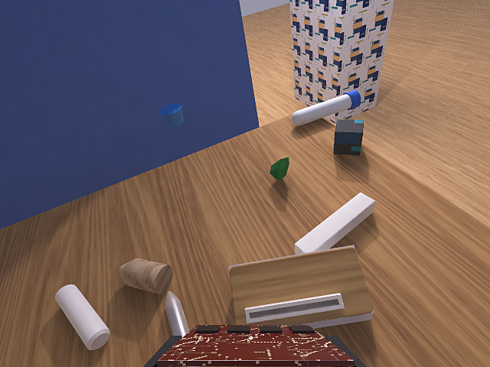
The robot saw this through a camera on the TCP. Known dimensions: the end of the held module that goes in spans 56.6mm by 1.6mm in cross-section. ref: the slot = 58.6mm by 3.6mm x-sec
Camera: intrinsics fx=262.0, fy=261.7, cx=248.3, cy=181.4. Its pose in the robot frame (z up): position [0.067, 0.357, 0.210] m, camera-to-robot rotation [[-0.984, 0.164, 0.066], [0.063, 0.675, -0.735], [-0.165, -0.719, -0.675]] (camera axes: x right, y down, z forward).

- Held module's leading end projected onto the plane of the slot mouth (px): (258, 314)
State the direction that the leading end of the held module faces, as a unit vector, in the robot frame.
[0.12, -0.46, -0.88]
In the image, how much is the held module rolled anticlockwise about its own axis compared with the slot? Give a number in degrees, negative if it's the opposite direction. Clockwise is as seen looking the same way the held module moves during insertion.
-9
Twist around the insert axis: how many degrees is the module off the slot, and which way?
9°, clockwise
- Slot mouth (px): (293, 308)
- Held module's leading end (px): (252, 326)
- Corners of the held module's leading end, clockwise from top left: (198, 324), (307, 324), (307, 328), (198, 328)
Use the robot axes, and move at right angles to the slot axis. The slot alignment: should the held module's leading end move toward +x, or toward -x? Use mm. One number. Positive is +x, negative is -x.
-23
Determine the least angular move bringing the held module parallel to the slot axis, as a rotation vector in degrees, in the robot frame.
[0, 5, -3]
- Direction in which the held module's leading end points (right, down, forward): [0.00, 0.35, 0.94]
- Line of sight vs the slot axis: 7°
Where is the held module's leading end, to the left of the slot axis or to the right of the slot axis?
Left
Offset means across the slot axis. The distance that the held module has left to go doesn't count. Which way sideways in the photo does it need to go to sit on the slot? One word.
right
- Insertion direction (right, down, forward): [0.11, 0.33, 0.94]
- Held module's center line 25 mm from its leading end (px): (253, 337)
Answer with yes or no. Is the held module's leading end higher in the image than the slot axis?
No
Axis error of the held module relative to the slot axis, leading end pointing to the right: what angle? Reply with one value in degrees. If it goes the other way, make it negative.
-6
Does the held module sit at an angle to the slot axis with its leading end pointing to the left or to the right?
Left
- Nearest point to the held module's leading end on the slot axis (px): (298, 319)
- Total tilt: 6°
